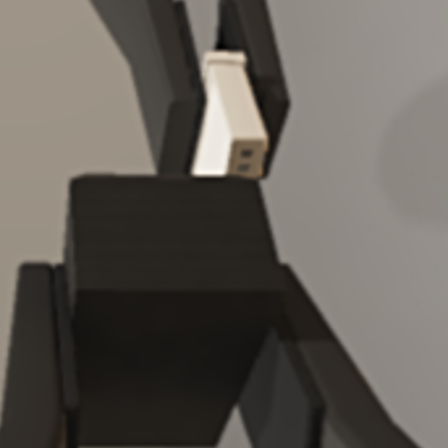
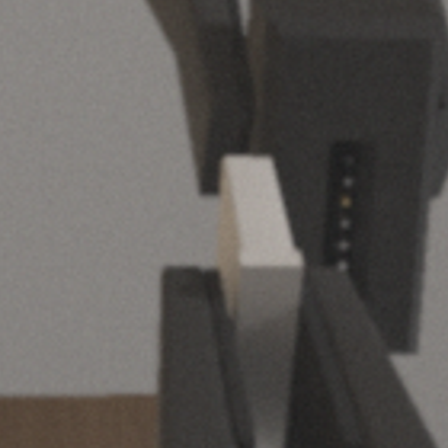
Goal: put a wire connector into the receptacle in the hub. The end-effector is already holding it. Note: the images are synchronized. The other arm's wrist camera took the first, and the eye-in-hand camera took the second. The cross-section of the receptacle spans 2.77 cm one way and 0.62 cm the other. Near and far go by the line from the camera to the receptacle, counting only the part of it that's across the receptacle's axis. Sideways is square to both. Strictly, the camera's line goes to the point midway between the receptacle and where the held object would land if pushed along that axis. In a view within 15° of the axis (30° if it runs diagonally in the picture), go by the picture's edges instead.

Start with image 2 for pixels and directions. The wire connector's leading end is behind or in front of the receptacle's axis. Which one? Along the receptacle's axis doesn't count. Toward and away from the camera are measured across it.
In front
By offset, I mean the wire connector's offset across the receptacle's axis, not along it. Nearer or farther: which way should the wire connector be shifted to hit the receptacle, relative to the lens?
Farther
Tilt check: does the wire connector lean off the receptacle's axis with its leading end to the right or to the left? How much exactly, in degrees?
4 degrees right
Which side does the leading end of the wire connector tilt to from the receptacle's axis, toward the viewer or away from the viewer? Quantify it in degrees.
9 degrees toward
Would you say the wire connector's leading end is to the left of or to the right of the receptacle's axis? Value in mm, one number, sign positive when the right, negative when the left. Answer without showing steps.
-13.0
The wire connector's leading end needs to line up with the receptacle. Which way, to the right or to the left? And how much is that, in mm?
13.0 mm right
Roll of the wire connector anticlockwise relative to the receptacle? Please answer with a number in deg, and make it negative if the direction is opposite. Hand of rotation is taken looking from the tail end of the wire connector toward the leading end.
0
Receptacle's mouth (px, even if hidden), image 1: (136, 283)
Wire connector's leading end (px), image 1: (236, 204)
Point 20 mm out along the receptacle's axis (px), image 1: (122, 166)
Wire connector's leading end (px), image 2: (239, 251)
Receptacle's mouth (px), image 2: (347, 240)
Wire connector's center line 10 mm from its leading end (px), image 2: (250, 313)
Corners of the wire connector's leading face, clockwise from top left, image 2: (222, 155), (270, 156), (254, 339), (210, 338)
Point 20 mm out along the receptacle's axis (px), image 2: (392, 335)
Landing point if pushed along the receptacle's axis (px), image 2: (227, 208)
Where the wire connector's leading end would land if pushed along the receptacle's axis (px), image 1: (250, 268)
